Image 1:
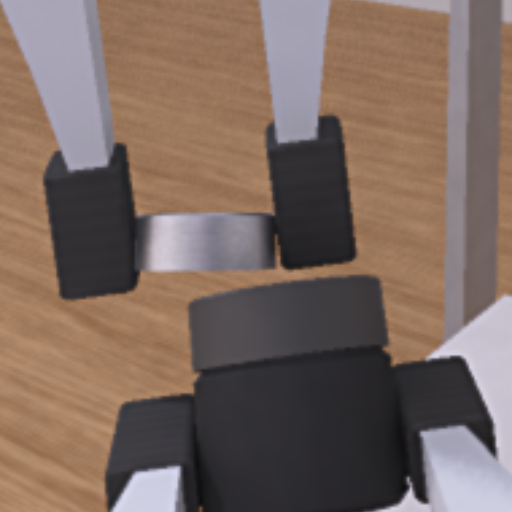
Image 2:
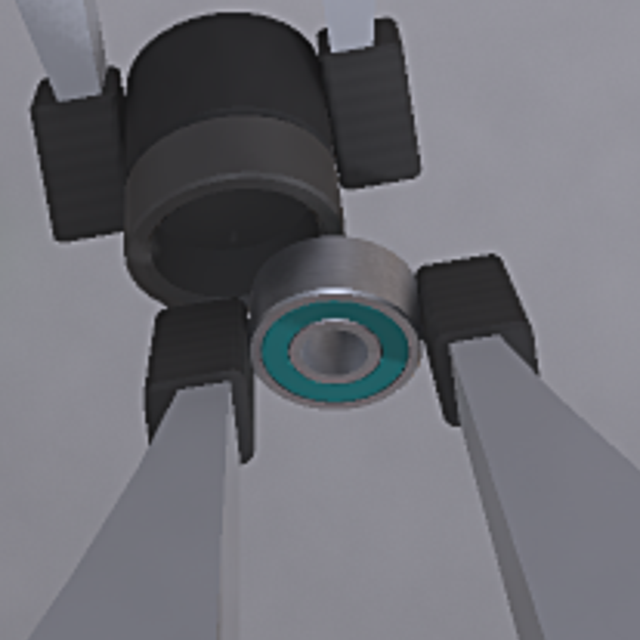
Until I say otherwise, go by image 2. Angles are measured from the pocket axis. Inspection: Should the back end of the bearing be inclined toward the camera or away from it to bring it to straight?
The back end should be inclined 6° away from the camera.

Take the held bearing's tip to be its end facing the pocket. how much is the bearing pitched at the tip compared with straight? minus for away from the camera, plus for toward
-6°

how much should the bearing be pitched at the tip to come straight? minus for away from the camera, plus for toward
+6°

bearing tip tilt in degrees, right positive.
7

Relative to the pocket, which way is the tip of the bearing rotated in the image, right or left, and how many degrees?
Right, 7 degrees

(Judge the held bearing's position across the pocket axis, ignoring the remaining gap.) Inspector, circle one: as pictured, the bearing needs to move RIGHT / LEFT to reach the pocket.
Left

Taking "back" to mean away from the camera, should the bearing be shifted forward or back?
forward
